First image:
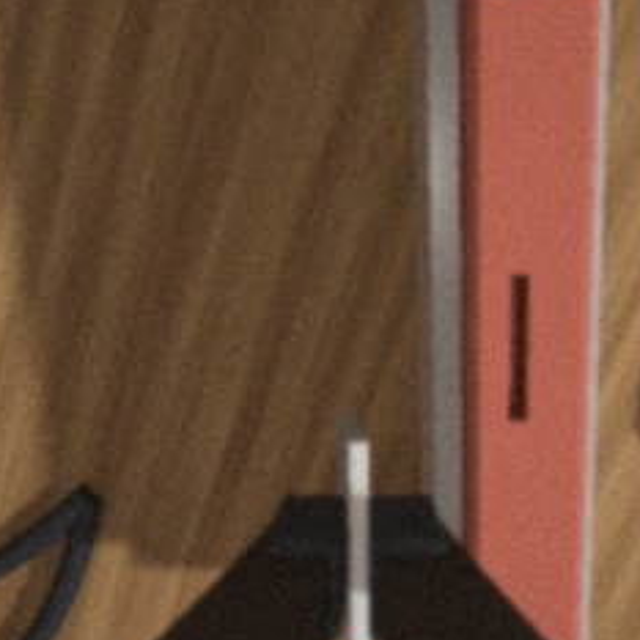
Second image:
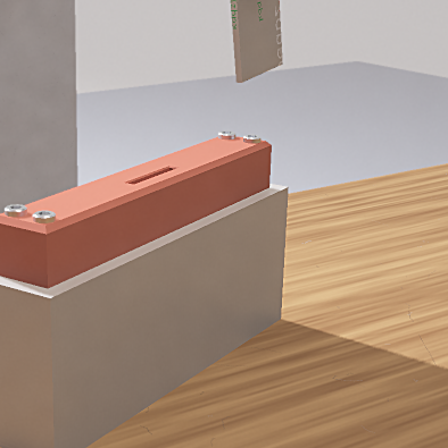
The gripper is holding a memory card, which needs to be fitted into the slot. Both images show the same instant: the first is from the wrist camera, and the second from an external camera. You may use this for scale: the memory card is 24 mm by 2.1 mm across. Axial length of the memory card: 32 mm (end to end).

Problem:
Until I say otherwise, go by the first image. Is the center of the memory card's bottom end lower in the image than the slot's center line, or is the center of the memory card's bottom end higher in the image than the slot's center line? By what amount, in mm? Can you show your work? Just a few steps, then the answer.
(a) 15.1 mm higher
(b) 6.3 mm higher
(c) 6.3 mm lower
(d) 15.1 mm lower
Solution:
Leading end at [344, 492], slot at [518, 349]
Gap along the axis ≈ 33.2 mm
Pushed straight in, it lands at [347, 437]
Its miss has a component of 87.0 px down in the image
Scale that way ≈ 5.75 px/mm
Offset = 87.0 / 5.75 = 15.1 mm
So: d

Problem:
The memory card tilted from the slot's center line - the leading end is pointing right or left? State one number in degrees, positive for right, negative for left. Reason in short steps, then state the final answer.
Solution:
Leading end at [344, 492]
30 mm back along its center line: [358, 543]
If it were straight, that would be at [341, 567]
The difference has a component of 17.2 px right
At about 8.66 px/mm, that's 17.2 / 8.66 = 2.0 mm
Its rear end leans asin(2.0 / 30) = 4° that way, so its leading end points left
So: -4

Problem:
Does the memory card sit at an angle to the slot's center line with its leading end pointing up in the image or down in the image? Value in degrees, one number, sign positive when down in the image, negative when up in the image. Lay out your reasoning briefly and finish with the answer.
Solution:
Leading end at [344, 492]
30 mm back along its center line: [358, 543]
If it were straight, that would be at [341, 567]
The difference has a component of 23.9 px up in the image
At about 8.12 px/mm, that's 23.9 / 8.12 = 2.9 mm
Its rear end leans asin(2.9 / 30) = 6° that way, so its leading end points down in the image
So: +6
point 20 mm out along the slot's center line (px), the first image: [537, 370]
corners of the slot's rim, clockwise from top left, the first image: [510, 274], [527, 274], [525, 420], [508, 421]
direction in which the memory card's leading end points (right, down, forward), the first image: [-0.08, -0.22, 0.97]
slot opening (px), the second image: [152, 174]
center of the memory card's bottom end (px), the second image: [260, 73]
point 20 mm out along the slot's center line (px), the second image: [152, 112]
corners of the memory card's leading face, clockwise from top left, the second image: [236, 82], [276, 64], [282, 64], [242, 82]
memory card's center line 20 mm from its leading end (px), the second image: [255, 6]
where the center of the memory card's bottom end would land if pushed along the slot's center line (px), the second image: [255, 179]
